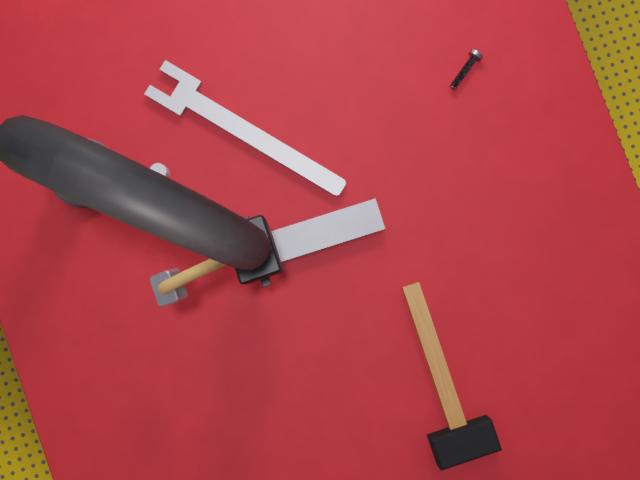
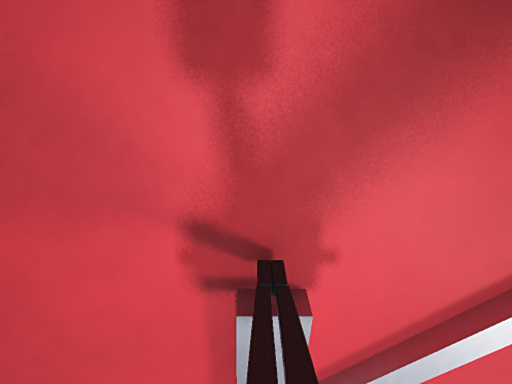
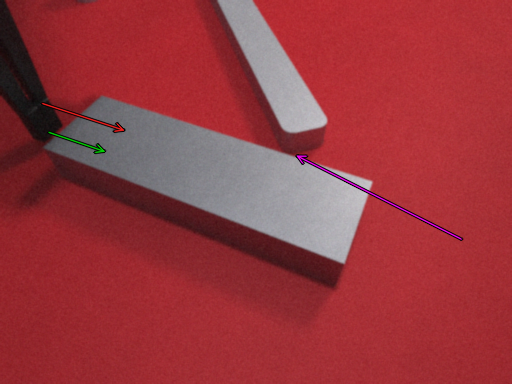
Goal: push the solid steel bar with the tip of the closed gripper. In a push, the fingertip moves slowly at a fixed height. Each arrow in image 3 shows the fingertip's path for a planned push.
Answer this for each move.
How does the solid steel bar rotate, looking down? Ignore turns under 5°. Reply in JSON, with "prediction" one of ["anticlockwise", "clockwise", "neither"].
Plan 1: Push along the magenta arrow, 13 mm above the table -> {"prediction": "anticlockwise"}
